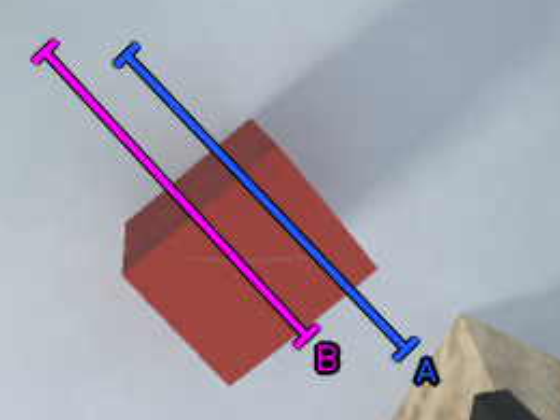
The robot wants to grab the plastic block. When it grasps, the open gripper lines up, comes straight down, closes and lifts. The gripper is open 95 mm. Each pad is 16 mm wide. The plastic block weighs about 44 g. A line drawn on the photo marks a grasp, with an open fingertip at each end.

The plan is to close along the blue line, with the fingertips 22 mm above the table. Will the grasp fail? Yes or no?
No
